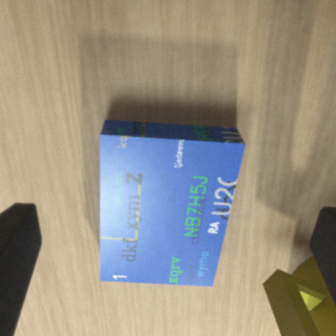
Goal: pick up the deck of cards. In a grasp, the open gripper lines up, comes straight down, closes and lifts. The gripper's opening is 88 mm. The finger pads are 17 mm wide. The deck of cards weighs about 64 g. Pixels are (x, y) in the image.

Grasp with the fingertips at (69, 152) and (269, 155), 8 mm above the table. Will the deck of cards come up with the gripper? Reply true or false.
true
